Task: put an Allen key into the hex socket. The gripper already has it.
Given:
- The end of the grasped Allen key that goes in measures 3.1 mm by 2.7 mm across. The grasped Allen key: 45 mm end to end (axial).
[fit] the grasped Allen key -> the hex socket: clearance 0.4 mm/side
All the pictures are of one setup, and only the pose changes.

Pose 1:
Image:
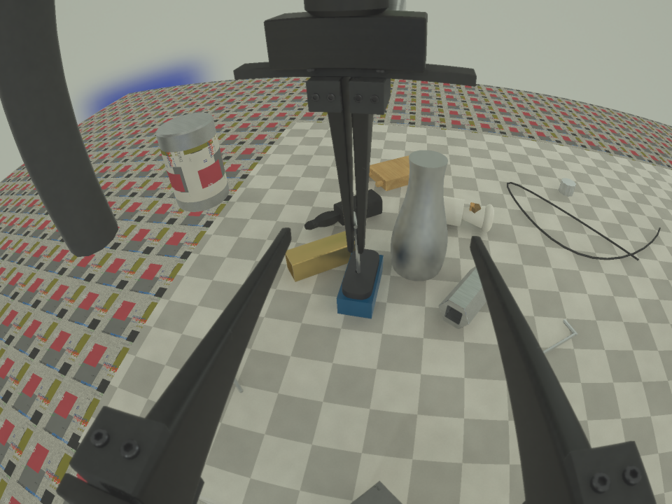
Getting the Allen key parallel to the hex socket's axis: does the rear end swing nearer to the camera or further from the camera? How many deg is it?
0.5 degrees nearer
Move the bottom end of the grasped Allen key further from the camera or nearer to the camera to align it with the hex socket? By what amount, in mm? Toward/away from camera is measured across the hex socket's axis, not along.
1 mm further
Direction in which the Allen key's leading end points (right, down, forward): [0.09, 0.76, 0.65]
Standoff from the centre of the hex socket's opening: 0 mm

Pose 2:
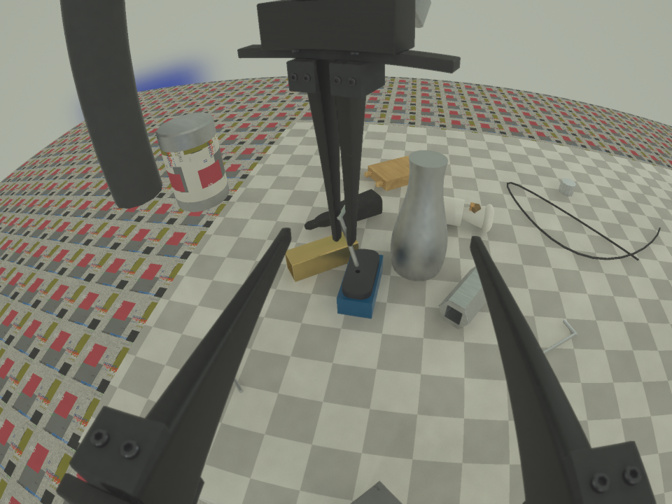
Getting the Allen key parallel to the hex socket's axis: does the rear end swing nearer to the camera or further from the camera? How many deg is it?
3.6 degrees nearer
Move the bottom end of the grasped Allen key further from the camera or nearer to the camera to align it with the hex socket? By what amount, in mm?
3 mm further
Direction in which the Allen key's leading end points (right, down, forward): [0.29, 0.76, 0.58]
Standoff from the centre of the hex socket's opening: 9 mm

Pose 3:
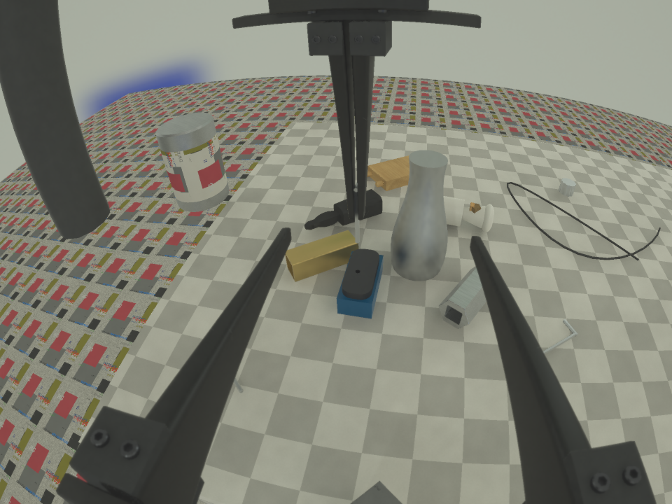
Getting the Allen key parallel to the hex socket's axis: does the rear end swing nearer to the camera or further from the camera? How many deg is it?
0.0 degrees
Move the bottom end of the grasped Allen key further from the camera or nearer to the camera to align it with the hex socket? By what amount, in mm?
0 mm
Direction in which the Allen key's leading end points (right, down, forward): [0.05, 0.75, 0.66]
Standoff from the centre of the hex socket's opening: 28 mm

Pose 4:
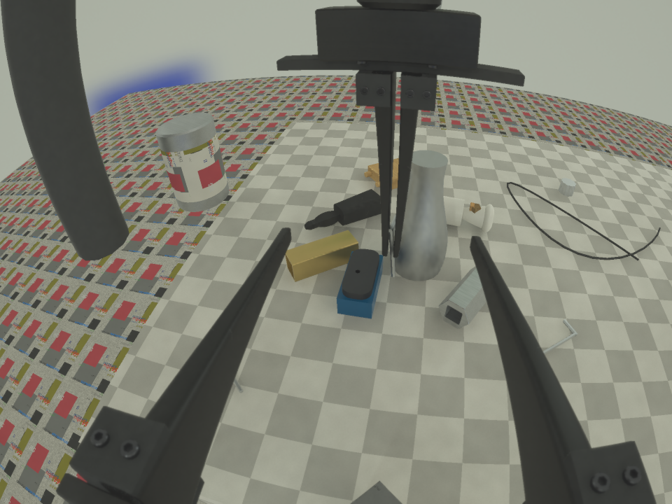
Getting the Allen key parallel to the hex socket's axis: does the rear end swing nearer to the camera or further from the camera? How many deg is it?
0.5 degrees further
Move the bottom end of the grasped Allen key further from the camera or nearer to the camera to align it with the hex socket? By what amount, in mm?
6 mm further
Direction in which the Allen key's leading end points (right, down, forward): [0.14, 0.74, 0.65]
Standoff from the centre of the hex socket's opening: 3 mm

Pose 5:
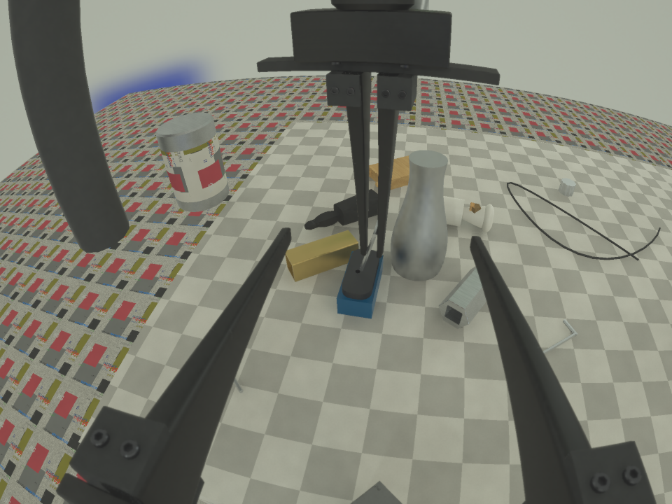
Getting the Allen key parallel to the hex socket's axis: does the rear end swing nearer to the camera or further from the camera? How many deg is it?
12.6 degrees further
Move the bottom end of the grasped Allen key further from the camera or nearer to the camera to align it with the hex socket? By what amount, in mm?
1 mm further
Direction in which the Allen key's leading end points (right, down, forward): [-0.16, 0.58, 0.80]
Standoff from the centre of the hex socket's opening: 3 mm

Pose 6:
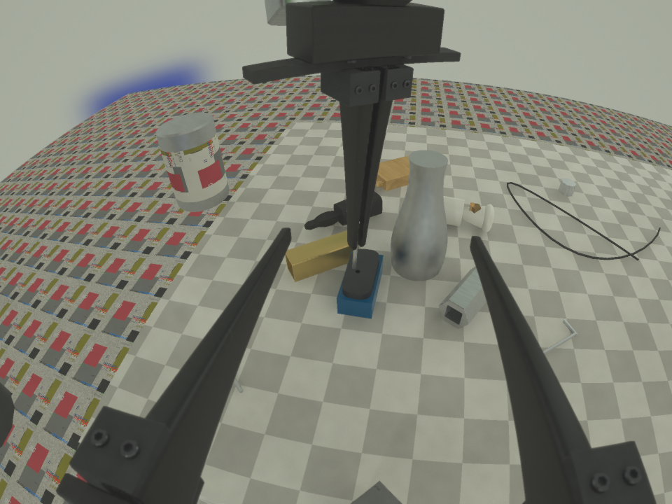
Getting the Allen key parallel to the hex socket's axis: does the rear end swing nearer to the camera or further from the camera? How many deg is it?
1.3 degrees further
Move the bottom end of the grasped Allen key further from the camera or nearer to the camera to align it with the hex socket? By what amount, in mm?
2 mm further
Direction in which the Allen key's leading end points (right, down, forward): [-0.01, 0.74, 0.68]
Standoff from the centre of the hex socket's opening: 6 mm

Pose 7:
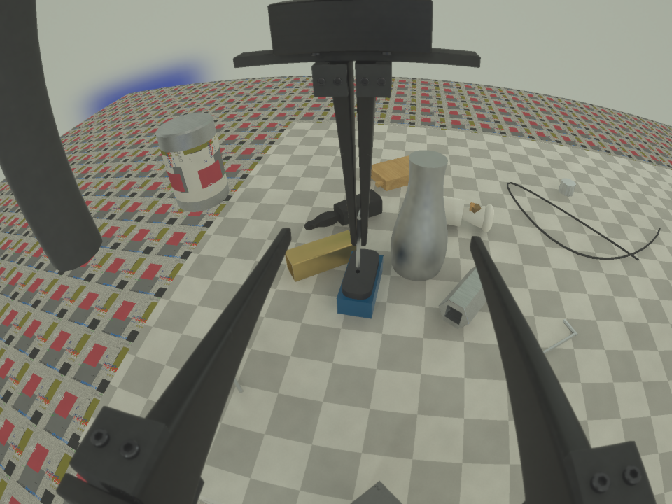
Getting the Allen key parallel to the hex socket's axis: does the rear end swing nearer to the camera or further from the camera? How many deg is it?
2.8 degrees nearer
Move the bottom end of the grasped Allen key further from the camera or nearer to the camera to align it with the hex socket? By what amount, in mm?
3 mm further
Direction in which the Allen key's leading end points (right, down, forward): [0.01, 0.78, 0.62]
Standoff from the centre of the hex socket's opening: 8 mm
